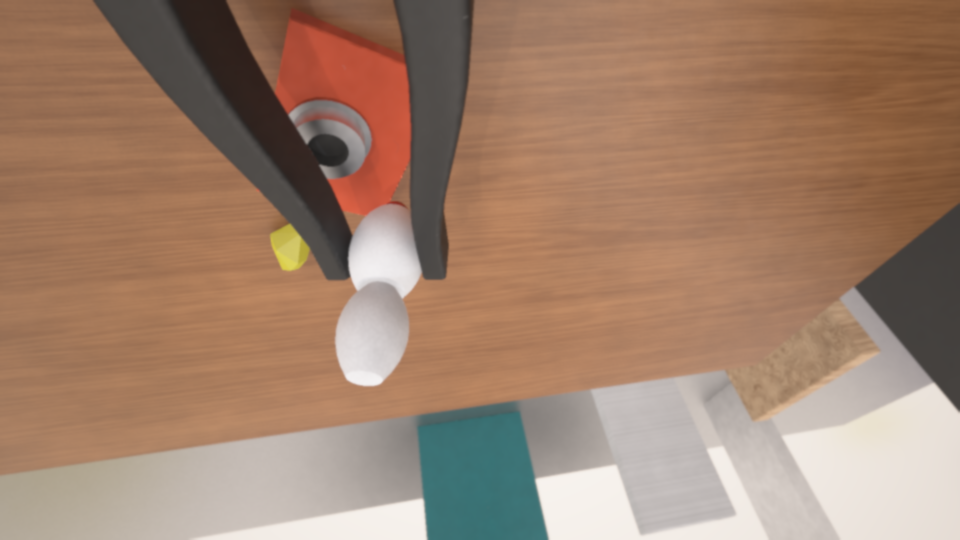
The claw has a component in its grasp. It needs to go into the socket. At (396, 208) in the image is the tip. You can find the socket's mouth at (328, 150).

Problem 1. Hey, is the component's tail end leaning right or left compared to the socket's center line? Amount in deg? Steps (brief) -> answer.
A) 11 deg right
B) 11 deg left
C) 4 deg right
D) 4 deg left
Tip at (396, 208)
50 mm back along its center line: (373, 330)
If it were straight, that would be at (406, 328)
The difference has a component of 32.5 px left
At about 3.49 px/mm, that's 32.5 / 3.49 = 9.3 mm
Its tail end leans asin(9.3 / 50) = 11° that way, so its tip points right
Final answer: B
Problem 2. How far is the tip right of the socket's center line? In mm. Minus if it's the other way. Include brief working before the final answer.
Tip at (396, 208), socket at (328, 150)
Gap along the axis ≈ 0.9 mm
Pushed straight in, it lands at (396, 206)
Its miss has a component of 67.0 px right
Scale that way ≈ 3.08 px/mm
Offset = 67.0 / 3.08 = 21.8 mm
Final answer: 21.8
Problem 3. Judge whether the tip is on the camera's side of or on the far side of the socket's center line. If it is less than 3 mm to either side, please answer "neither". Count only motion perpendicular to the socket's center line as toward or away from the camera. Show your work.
Tip at (396, 208), socket at (328, 150)
Gap along the axis ≈ 0.9 mm
Pushed straight in, it lands at (396, 206)
Its miss has a component of 53.3 px away from the camera
Scale that way ≈ 2.31 px/mm
Offset = 53.3 / 2.31 = 23.1 mm
Final answer: Far side
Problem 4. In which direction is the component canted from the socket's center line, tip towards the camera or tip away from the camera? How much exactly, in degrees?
Towards, 2 deg
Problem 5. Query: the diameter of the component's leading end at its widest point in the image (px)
21 px
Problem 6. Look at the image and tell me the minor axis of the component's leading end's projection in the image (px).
14 px
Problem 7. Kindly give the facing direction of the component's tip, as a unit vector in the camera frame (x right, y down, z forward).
[0.02, -0.80, 0.60]
